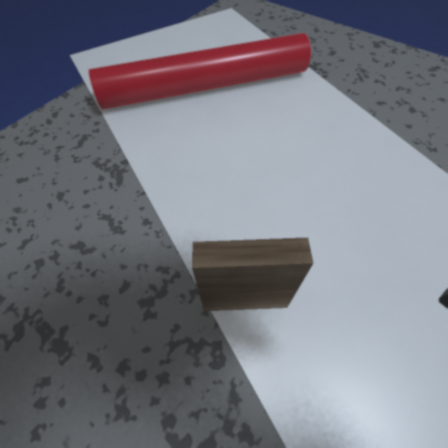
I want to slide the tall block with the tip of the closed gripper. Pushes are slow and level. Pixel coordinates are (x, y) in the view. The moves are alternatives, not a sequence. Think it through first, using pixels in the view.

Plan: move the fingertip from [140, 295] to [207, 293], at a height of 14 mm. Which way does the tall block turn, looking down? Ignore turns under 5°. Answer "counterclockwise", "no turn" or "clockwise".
Center of mass: [247, 280]
The line of the push goes through the center of mass.
That leaves almost no lever to turn it.
Answer: no turn

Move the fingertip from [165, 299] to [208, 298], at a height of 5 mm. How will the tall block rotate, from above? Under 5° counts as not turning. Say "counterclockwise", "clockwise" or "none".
Center of mass: [247, 280]
The line of the push goes through the center of mass.
That leaves almost no lever to turn it.
Answer: none

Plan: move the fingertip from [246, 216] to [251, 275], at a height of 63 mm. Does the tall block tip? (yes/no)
Center of mass: [247, 280]
The push is 63 mm up, and the edge of the base is 6 mm past the center of mass.
Tipping takes table friction over about 0.1, and most tables have more.
Answer: yes

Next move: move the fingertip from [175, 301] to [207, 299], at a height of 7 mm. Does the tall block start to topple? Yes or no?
Center of mass: [247, 280]
The push is 7 mm up, and the edge of the base is 26 mm past the center of mass.
Tipping takes table friction over about 3.7, and most tables have less.
Answer: No

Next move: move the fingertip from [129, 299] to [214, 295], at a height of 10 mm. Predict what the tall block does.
Center of mass: [247, 280]
The line of the push goes through the center of mass.
That leaves almost no lever to turn it.
Answer: It slides along with almost no turn.
